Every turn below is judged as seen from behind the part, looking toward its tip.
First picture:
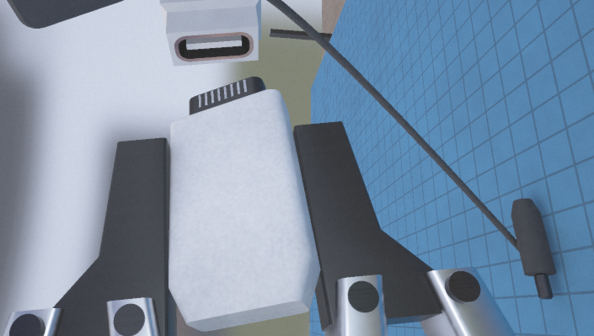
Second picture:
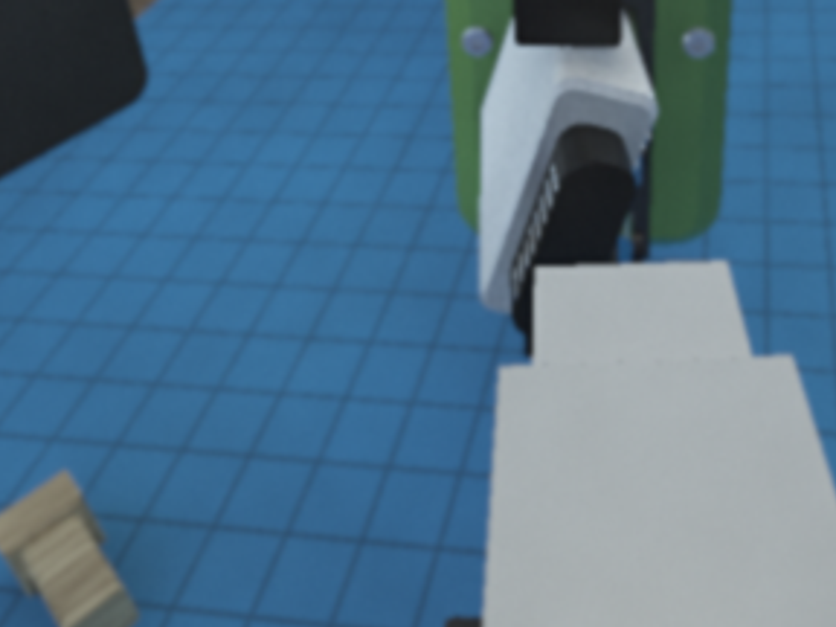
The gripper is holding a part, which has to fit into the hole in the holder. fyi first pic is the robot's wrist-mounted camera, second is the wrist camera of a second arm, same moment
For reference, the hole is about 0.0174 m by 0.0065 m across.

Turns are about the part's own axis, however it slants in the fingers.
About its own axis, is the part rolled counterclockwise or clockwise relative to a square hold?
Counterclockwise
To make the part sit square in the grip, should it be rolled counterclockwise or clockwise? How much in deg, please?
Clockwise, 19°
